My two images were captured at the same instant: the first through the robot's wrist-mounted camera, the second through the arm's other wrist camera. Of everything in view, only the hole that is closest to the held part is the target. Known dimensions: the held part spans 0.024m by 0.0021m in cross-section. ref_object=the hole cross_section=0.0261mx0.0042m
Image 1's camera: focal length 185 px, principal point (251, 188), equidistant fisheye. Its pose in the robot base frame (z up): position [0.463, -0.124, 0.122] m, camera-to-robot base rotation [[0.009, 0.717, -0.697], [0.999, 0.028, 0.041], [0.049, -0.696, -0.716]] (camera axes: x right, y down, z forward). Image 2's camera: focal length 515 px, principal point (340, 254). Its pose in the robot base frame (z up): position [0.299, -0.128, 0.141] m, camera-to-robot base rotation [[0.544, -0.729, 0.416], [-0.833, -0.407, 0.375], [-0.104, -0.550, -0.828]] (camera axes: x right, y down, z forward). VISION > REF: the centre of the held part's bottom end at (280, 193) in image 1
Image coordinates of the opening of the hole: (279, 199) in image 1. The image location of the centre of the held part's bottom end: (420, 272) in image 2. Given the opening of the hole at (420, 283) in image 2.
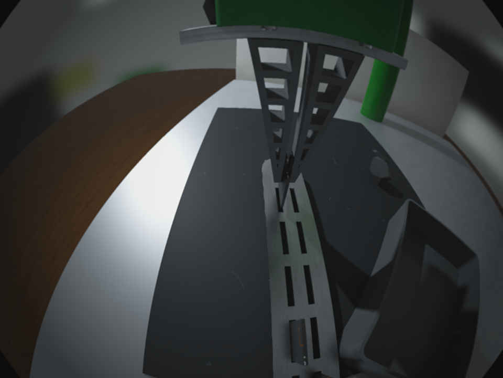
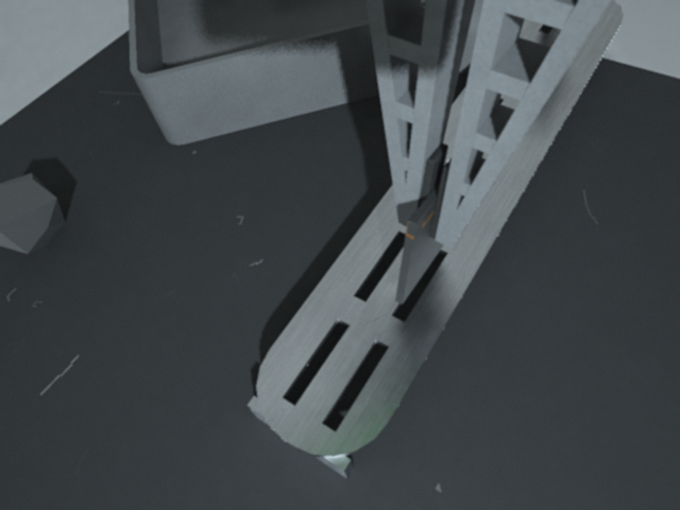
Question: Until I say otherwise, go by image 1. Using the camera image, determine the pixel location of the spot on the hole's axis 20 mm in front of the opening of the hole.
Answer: (283, 181)

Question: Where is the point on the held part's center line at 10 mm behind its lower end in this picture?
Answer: (282, 185)

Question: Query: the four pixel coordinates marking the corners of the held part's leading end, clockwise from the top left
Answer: (277, 181), (280, 181), (283, 206), (280, 206)

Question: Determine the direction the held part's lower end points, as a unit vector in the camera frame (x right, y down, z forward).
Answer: [0.00, 0.61, 0.79]

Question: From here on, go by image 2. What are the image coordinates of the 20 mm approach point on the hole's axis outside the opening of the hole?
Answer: (422, 243)

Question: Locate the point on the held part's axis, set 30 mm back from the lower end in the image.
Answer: (436, 195)

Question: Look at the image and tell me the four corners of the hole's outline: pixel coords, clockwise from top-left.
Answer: (435, 247), (448, 252), (404, 322), (391, 315)

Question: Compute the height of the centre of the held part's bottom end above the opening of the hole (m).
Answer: 0.0063 m

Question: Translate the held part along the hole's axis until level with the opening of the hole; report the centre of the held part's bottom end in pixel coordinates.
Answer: (419, 283)

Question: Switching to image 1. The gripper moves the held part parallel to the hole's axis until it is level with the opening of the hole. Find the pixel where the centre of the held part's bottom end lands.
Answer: (279, 199)

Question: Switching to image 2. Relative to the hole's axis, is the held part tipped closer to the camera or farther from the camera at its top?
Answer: Farther

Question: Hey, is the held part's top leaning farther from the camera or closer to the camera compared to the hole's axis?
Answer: Farther

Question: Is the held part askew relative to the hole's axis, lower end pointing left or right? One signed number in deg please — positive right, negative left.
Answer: -5

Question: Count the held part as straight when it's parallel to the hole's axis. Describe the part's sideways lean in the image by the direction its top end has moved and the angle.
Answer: Right, 5°

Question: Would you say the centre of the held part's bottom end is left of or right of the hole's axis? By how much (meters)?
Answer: Left, 0.0002 m
